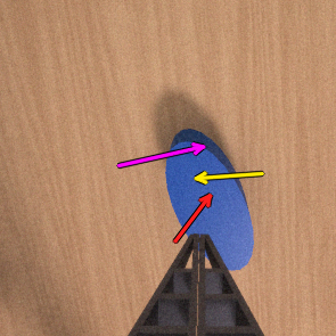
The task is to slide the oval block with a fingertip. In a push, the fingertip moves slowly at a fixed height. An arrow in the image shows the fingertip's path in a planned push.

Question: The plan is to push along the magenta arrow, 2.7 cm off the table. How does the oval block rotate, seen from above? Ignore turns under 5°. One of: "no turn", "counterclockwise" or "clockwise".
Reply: clockwise
